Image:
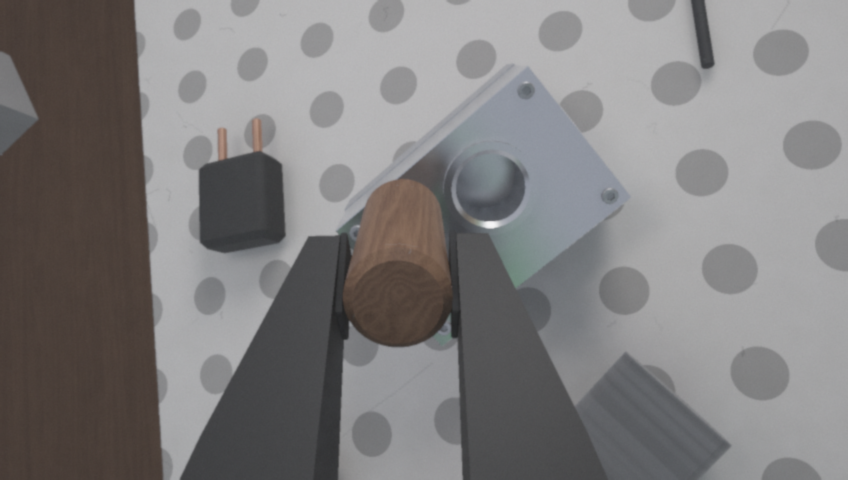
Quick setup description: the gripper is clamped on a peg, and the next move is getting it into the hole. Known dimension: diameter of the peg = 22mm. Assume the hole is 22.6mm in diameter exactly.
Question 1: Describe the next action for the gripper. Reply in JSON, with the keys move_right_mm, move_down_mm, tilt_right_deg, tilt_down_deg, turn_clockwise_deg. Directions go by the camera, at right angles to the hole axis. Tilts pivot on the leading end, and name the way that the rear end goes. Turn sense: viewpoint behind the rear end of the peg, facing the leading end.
{"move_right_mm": 27.9, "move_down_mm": -2.7, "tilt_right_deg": -1, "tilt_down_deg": -4, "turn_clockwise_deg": 0}
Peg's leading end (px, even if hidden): [402, 215]
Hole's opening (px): [491, 189]
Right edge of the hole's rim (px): [526, 189]
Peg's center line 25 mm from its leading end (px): [400, 244]
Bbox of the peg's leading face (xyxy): [371, 184, 434, 244]
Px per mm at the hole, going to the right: 3.1

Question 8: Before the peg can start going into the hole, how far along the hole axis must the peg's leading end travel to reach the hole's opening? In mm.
Hard to tell from nearly end-on: about 9 to 30 mm. A side view would settle it.
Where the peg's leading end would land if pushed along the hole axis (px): [404, 197]
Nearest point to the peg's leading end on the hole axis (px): [500, 205]
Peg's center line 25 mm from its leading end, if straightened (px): [399, 237]
